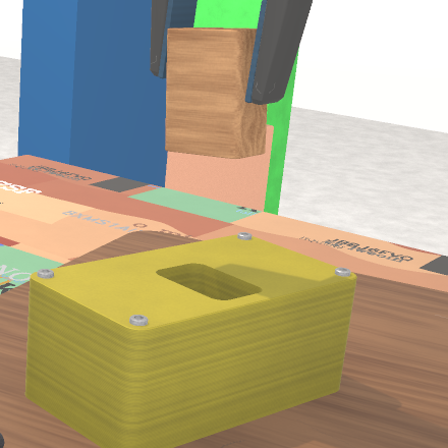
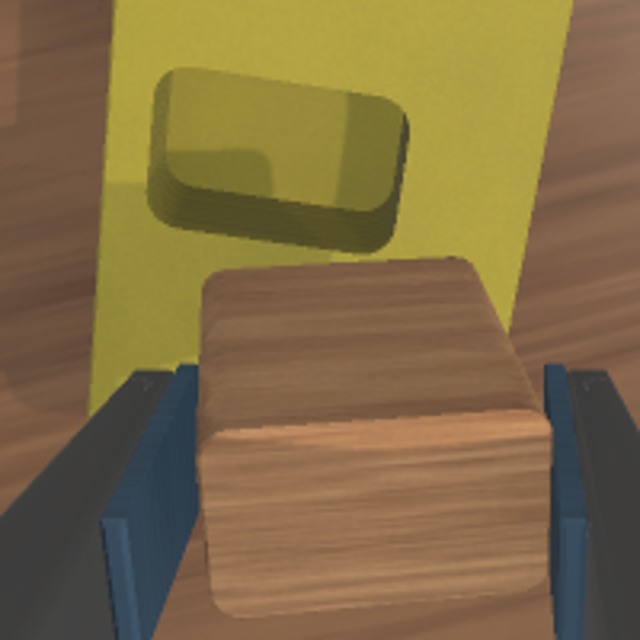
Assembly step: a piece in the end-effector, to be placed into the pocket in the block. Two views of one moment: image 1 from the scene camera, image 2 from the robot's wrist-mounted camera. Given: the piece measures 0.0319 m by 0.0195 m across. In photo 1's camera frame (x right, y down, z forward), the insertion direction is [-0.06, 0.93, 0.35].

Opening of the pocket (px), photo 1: (208, 280)
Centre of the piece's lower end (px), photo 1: (214, 152)
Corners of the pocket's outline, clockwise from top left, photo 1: (150, 271), (197, 261), (268, 290), (220, 302)
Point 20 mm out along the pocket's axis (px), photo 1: (213, 226)
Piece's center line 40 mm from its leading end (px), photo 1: (218, 34)
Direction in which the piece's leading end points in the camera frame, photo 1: [0.00, 0.96, 0.29]
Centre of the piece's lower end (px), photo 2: (344, 340)
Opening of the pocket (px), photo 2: (277, 163)
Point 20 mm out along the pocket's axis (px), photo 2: (268, 204)
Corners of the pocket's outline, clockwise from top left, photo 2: (156, 61), (415, 101), (390, 259), (143, 224)
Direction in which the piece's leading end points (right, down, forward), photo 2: [-0.17, -0.43, 0.89]
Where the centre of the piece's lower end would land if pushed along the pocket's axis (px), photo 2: (348, 227)
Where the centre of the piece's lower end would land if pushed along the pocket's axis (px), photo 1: (202, 268)

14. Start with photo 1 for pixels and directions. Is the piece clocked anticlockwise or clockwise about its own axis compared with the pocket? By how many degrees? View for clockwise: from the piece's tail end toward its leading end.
Anticlockwise, 9.9°

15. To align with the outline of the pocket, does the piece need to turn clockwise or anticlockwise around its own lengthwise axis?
Clockwise

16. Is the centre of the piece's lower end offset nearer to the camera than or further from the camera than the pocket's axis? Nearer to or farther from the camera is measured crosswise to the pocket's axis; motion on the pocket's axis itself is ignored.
Further

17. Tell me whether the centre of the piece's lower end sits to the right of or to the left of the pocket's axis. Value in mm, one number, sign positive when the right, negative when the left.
-2

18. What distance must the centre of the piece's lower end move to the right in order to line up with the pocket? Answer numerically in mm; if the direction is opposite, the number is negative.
2

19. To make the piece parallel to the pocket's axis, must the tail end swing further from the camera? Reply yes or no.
No

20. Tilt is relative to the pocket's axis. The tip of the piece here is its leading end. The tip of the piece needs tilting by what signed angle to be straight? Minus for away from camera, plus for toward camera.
-3.5°

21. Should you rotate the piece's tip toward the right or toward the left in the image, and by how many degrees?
Toward the left, 4.0°

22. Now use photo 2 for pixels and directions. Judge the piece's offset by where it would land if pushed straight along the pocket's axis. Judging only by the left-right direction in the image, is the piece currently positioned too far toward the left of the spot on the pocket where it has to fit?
No

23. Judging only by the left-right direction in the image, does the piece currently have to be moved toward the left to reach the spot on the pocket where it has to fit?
Yes

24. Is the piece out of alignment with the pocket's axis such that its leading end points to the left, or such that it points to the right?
Left
